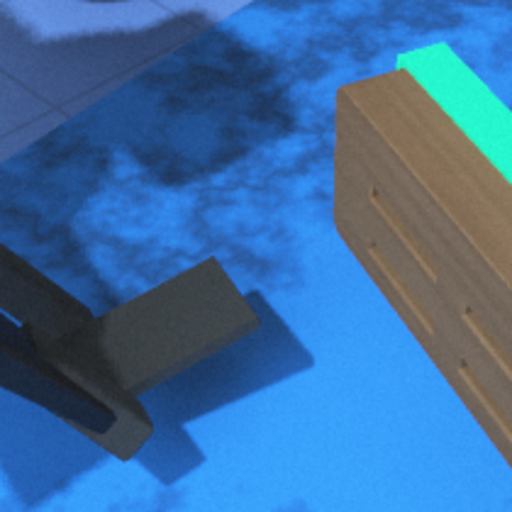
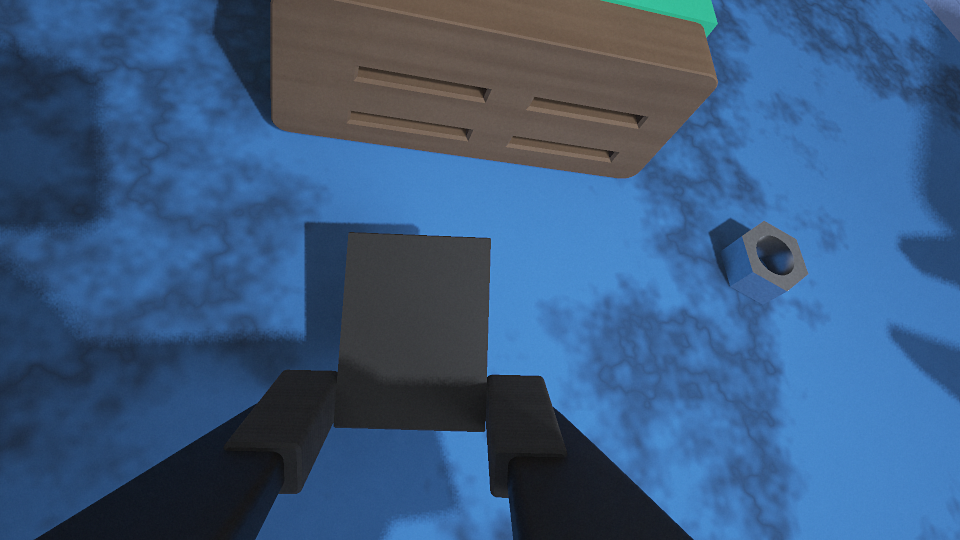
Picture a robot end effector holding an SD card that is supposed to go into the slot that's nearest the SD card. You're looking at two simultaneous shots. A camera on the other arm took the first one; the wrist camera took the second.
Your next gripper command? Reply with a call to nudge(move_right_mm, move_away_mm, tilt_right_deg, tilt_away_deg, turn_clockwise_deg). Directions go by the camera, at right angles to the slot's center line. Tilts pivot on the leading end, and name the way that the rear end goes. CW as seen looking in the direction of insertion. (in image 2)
nudge(0.7, -0.8, 3, -14, 15)
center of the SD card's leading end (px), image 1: [237, 289]
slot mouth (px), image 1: [401, 231]
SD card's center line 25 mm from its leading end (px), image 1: [104, 362]
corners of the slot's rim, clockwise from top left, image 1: [370, 185], [435, 267], [434, 279], [370, 197]
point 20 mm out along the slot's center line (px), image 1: [302, 265]
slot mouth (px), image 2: [423, 85]
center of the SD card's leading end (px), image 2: [420, 236]
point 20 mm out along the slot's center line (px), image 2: [424, 172]
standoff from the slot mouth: 0.032 m
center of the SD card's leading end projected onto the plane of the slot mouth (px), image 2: [419, 87]
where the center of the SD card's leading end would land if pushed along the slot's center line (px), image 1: [399, 233]
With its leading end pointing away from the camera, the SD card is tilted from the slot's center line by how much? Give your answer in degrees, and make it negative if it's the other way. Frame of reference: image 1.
-10
